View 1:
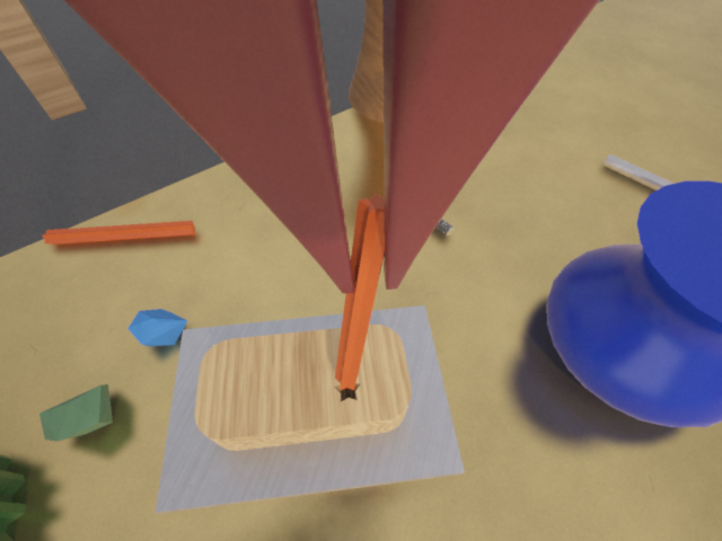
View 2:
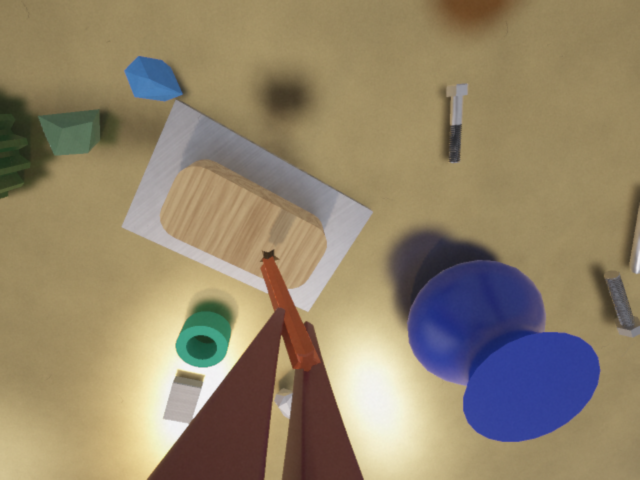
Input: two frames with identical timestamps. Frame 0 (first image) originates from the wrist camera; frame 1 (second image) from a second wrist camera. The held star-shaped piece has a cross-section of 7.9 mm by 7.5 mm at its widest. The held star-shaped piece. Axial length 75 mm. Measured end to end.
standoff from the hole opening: 8 mm
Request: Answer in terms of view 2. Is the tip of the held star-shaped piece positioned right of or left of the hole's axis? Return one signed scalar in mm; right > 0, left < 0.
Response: 0
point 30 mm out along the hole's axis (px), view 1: (345, 357)
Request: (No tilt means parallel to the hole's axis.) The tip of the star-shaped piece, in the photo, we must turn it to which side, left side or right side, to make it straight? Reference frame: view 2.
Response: right
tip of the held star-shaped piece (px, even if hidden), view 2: (268, 263)
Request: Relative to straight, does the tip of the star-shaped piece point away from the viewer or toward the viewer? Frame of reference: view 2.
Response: away
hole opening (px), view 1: (347, 389)
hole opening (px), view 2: (269, 257)
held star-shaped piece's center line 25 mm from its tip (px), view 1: (353, 340)
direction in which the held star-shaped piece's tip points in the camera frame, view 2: [-0.27, -0.29, 0.92]
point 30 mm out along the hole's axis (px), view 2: (265, 287)
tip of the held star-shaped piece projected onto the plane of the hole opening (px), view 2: (268, 256)
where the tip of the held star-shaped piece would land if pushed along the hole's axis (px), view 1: (346, 389)
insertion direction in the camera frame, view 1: [0.00, 0.56, 0.83]
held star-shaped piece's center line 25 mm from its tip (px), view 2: (276, 285)
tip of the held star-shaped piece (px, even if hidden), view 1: (346, 381)
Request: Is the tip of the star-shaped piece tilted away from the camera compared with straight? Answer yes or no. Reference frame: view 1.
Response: no
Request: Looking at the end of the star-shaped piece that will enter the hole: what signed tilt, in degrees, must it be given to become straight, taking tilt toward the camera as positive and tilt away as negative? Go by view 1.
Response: -8.8°
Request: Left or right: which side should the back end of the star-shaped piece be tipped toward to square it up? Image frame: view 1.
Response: Left
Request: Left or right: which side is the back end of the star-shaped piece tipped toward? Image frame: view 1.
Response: Right
